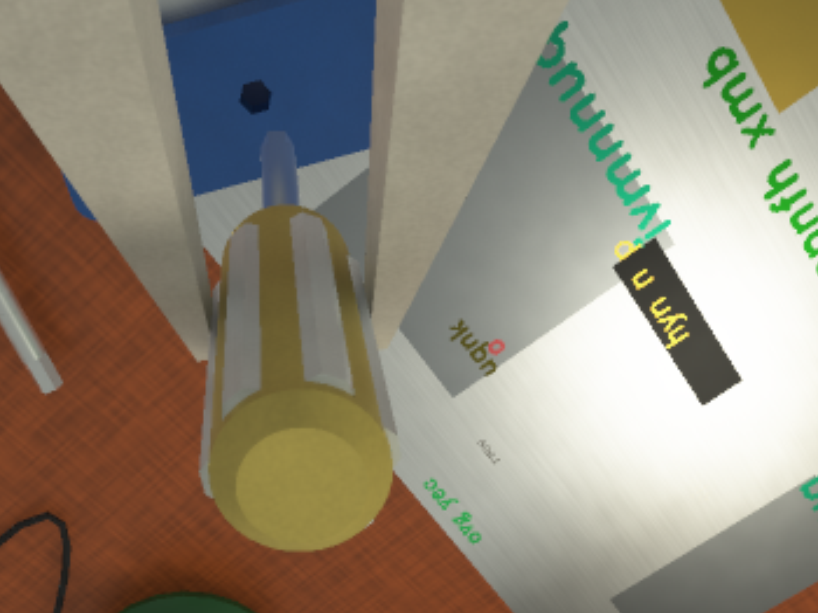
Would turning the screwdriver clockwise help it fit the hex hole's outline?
No.
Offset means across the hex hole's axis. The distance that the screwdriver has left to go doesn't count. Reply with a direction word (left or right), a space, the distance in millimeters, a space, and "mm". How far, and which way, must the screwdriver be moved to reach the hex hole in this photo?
left 4.3 mm
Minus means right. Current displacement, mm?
-4.3 mm
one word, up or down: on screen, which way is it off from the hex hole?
down
